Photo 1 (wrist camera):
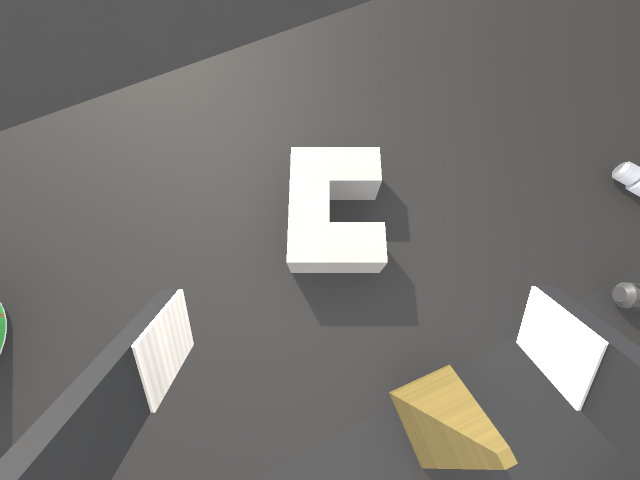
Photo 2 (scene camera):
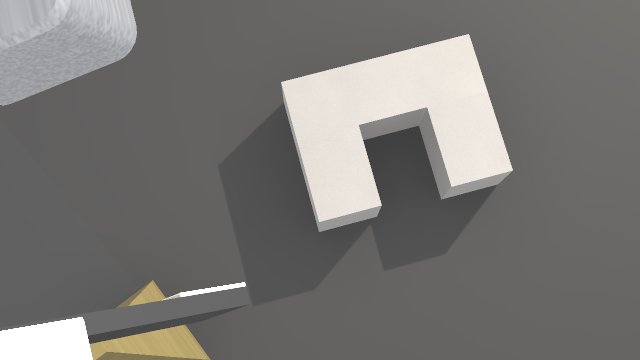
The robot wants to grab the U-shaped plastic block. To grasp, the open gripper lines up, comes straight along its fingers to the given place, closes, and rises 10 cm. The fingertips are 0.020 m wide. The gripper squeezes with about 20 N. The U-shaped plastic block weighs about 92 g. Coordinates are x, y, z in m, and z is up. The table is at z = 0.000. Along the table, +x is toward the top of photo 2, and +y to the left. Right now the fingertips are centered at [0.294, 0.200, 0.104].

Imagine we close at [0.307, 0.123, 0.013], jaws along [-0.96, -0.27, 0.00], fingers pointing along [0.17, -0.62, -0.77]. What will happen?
It's held firmly, and lifts cleanly.
